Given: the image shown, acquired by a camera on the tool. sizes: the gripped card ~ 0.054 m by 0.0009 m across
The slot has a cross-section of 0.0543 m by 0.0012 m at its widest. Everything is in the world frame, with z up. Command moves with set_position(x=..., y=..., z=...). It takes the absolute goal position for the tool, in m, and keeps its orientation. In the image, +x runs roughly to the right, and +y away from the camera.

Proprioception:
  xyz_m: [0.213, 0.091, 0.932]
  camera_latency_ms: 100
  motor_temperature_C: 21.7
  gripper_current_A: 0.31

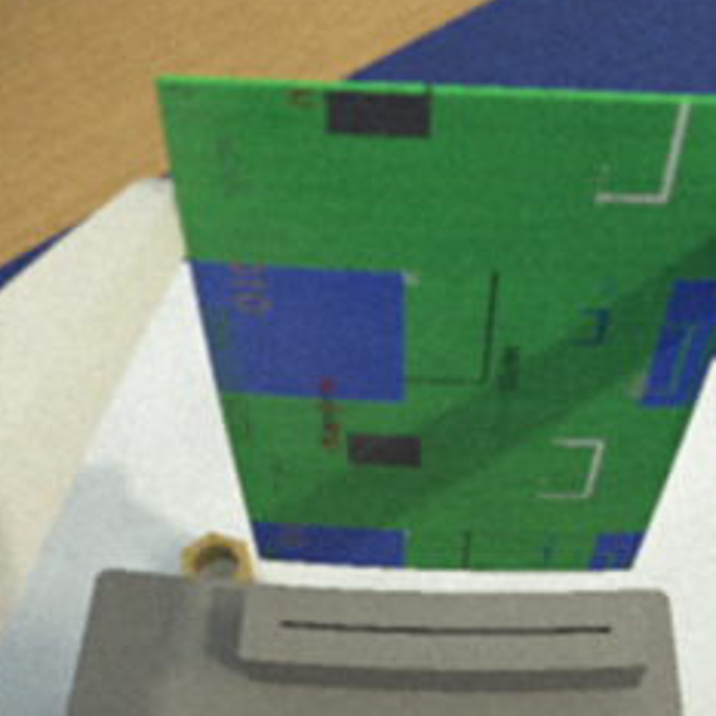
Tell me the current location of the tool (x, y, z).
[0.213, 0.091, 0.932]

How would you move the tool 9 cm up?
set_position(x=0.213, y=0.091, z=1.022)

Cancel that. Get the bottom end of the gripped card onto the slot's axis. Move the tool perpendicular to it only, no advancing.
set_position(x=0.213, y=0.091, z=0.932)
